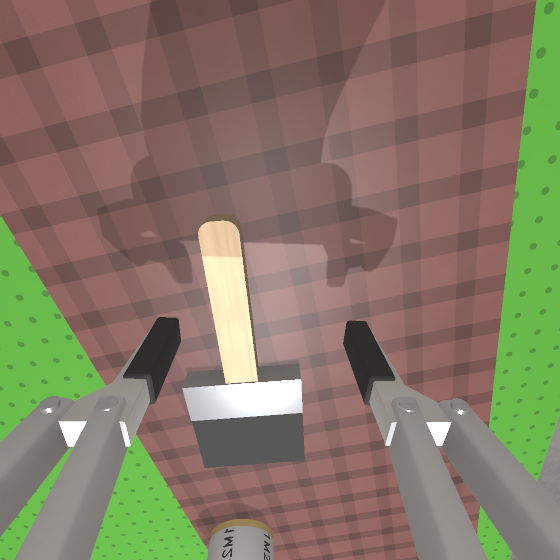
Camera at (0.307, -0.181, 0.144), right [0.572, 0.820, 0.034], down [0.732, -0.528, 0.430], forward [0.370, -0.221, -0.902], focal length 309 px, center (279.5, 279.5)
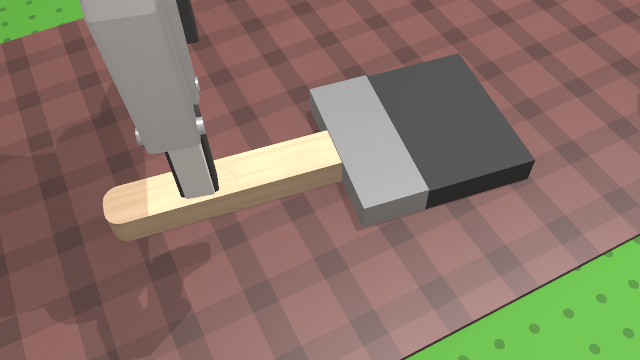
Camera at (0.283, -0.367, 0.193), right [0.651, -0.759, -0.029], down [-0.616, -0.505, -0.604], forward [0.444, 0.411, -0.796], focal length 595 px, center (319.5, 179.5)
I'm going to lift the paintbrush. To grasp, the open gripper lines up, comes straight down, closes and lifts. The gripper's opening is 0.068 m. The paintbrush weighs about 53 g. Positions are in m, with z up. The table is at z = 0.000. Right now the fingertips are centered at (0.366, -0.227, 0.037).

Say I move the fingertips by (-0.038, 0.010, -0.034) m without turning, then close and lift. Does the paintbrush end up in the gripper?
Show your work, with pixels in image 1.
Open fingertips: (158, 221) and (307, 226)
Their height above the table: 0.003 m
Way in: clear.
The fingers overlap it by 0.009 m from their tips.
Width at the pads: 0.017 m
Once gripped, the pads press on it head-on.
Weight: about 53 g
Center of mass: (244, 387), 0.098 m horizontally from the middle of where it's gripped
The pads can hold that.
Answer: Yes
